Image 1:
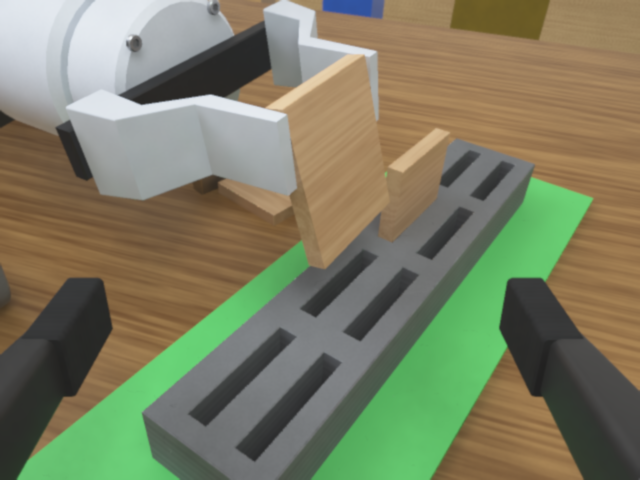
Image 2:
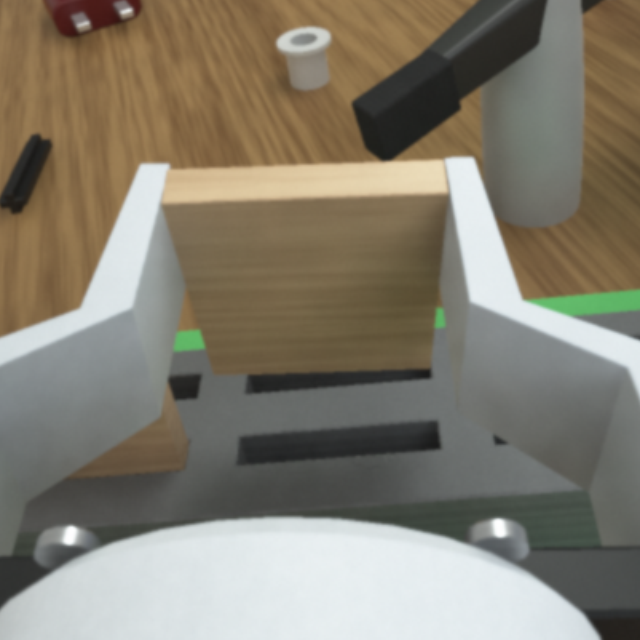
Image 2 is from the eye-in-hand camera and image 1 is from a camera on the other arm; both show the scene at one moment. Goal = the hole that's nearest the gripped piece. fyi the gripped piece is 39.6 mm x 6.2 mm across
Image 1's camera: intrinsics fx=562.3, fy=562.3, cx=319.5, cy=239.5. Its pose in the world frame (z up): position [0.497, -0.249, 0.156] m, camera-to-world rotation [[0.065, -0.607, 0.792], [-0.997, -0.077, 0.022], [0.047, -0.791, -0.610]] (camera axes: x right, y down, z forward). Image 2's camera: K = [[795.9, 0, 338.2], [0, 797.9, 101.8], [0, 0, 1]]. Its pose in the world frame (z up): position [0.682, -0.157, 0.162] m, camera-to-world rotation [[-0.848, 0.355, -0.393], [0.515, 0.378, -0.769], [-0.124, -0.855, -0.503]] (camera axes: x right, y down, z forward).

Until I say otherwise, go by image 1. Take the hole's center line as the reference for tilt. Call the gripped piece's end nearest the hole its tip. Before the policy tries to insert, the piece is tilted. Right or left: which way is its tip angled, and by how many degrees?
Right, 15 degrees
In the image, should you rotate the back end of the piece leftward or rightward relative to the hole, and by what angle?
Rightward, 15°
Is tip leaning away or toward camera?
toward
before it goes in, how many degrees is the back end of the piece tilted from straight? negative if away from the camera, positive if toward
-3°
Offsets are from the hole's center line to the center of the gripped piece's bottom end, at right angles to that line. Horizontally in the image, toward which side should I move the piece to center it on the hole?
The left.
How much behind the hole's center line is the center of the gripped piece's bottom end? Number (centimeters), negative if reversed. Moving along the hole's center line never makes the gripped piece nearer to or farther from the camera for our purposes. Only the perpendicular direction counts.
-0.1
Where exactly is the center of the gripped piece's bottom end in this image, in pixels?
x=351, y=232
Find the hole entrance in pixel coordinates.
x=341, y=280
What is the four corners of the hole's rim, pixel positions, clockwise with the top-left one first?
x=299, y=308, x=363, y=248, x=378, y=255, x=316, y=317
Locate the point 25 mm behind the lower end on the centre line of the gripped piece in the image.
x=336, y=163
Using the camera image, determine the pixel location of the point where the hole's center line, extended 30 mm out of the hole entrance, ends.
x=348, y=209
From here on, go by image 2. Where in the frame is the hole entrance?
x=337, y=441
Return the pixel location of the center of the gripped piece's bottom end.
x=322, y=356
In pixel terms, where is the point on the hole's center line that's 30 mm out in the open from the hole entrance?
x=316, y=333
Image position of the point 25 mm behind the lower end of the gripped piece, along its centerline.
x=314, y=283
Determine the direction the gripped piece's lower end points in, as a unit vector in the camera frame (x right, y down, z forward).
[0.03, 0.71, 0.71]
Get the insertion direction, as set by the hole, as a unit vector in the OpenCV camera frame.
[0.12, 0.86, 0.50]
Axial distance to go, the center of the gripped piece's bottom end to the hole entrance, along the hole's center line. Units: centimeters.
2.2 cm
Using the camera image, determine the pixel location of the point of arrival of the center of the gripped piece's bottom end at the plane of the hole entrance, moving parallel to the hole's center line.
x=336, y=433
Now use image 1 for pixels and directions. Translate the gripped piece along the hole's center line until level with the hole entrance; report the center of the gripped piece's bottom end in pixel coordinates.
x=346, y=282
